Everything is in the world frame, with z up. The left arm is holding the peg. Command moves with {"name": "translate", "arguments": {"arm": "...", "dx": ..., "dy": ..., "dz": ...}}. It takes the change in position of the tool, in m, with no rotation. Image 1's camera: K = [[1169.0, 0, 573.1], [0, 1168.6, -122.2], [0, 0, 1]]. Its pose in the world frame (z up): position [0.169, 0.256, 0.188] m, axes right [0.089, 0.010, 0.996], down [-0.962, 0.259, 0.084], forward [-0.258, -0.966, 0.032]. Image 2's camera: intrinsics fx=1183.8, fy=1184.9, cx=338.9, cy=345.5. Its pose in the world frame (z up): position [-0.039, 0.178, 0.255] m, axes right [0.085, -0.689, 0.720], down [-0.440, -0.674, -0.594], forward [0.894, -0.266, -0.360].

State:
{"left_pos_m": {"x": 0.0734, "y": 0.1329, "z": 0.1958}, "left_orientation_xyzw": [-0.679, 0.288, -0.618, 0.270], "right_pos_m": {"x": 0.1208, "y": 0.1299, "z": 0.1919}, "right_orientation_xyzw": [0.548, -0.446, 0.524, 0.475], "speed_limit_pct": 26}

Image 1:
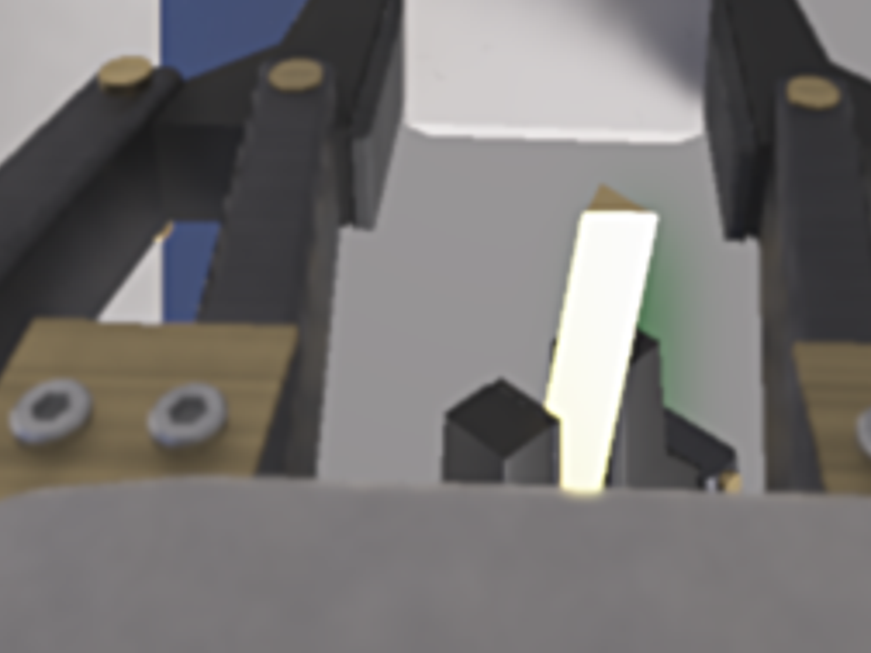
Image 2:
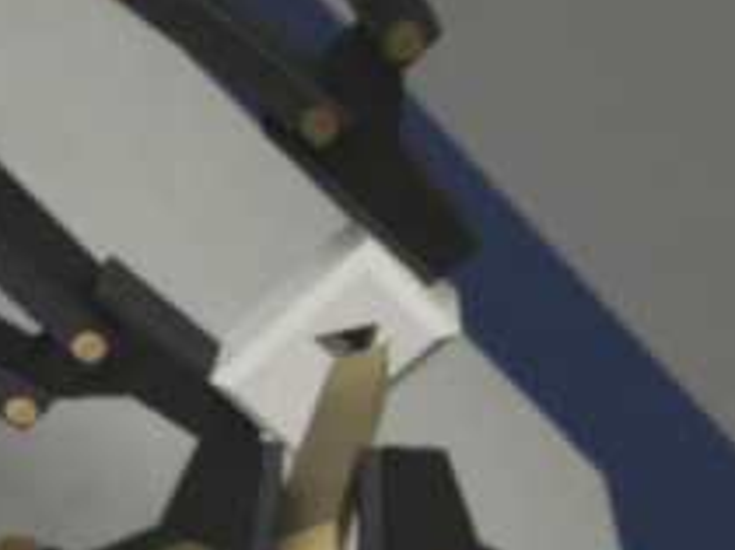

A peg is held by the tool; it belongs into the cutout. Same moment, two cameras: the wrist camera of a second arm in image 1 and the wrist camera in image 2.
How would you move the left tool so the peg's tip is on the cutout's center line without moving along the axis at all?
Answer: {"name": "translate", "arguments": {"arm": "left", "dx": -0.0002, "dy": 0.0001, "dz": -0.0038}}
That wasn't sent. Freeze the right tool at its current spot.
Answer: {"name": "translate", "arguments": {"arm": "right", "dx": 0.0000, "dy": 0.0000, "dz": 0.0000}}
